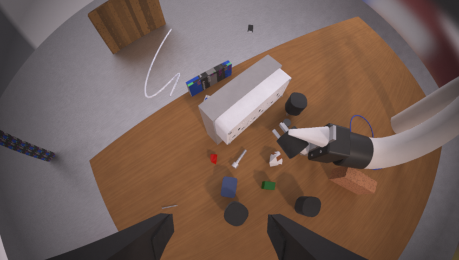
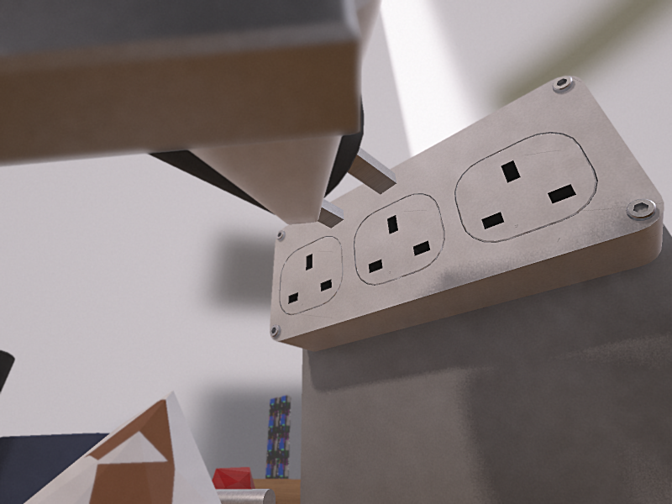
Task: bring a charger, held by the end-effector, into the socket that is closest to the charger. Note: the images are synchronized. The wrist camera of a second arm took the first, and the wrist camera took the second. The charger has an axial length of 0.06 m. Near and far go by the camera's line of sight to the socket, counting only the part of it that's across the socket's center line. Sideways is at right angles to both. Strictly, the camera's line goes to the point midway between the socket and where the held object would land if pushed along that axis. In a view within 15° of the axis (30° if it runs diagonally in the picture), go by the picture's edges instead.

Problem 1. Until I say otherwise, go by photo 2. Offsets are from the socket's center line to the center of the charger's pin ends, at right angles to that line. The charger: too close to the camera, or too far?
Too close
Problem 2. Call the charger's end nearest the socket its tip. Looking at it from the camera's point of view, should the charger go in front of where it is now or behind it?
behind
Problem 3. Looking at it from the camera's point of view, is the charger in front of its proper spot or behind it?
front
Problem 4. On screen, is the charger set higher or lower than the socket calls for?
higher
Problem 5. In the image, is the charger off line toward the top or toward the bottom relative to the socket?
Toward the top
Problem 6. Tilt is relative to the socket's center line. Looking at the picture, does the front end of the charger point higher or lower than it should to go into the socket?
higher
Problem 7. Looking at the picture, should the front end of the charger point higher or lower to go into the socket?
lower
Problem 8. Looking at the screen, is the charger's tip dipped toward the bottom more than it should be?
No
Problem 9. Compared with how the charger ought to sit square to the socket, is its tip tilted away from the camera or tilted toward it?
Toward it
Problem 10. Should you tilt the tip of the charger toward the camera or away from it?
away
